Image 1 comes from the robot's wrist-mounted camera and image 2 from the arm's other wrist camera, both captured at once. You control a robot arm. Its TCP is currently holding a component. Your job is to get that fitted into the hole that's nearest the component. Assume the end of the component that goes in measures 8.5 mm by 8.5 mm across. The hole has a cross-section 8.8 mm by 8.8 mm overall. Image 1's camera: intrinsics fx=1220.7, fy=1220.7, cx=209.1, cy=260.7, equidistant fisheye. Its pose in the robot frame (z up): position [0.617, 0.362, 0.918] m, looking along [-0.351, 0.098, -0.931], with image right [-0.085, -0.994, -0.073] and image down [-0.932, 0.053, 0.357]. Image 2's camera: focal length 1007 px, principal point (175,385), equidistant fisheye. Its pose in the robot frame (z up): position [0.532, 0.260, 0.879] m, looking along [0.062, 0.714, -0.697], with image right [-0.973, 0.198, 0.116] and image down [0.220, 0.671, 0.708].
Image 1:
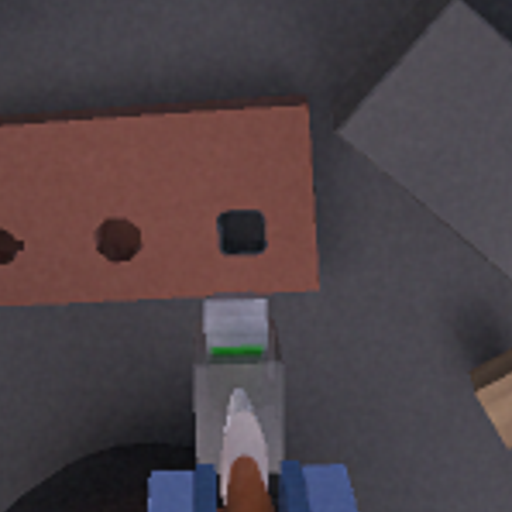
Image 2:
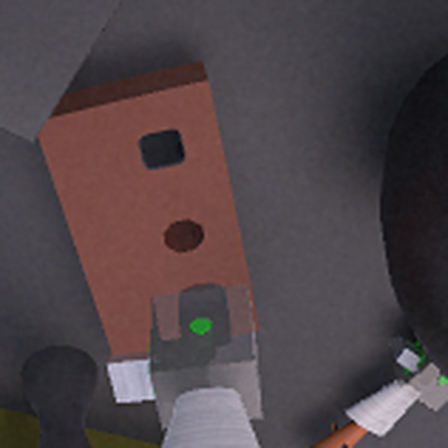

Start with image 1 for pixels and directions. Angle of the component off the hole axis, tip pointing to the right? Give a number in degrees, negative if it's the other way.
-4

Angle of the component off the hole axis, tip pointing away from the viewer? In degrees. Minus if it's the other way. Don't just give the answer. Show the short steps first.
If it were straight, the component would be seen about 26° from end-on
It's seen about 19° from end-on
Its rear end leans 26 - 19 = 7° toward the viewer, so its tip points away from the viewer
Answer: 7

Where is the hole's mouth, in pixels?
(242,233)

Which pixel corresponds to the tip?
(233,355)

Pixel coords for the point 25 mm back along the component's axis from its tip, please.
(239,414)

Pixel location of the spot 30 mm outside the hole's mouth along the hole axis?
(233,291)

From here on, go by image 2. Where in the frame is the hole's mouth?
(162,149)

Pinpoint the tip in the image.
(203,294)

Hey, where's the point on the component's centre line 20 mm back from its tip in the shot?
(206,366)

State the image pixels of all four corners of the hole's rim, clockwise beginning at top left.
(138,138), (177,128), (185,161), (146,170)

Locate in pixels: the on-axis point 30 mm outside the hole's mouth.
(178,230)

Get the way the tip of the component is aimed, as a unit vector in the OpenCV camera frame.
[0.00, -0.66, 0.75]

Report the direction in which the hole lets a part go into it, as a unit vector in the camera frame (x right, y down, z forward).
[-0.12, -0.71, 0.70]

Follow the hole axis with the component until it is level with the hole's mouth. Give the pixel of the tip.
(171,143)

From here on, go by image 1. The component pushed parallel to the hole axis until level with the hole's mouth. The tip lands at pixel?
(247,243)
